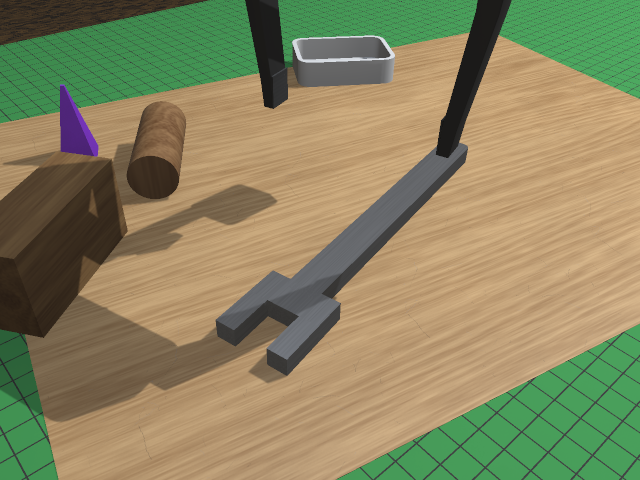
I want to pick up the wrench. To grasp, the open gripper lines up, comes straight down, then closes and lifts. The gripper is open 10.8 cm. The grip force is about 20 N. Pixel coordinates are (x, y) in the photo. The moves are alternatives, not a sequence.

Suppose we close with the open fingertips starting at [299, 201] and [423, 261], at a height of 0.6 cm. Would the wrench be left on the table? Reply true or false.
false

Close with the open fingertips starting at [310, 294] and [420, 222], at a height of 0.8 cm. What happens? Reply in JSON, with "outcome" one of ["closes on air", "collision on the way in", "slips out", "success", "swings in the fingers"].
{"outcome": "collision on the way in"}

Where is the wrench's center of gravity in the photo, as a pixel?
[366, 236]

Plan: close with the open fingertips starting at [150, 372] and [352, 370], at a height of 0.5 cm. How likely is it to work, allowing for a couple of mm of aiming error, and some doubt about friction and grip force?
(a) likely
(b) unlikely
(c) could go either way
b

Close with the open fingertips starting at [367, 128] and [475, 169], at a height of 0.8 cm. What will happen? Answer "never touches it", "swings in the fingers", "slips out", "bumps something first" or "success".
swings in the fingers

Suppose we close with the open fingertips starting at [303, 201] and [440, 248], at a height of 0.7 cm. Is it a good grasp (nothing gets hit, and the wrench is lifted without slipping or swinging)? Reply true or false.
true

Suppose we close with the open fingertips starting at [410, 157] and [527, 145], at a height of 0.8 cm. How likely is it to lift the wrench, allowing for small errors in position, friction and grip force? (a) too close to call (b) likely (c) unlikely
c

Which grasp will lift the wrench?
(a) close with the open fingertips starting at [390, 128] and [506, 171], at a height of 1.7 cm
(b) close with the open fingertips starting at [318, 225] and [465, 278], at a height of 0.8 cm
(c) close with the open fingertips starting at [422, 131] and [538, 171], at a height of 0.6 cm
(b)
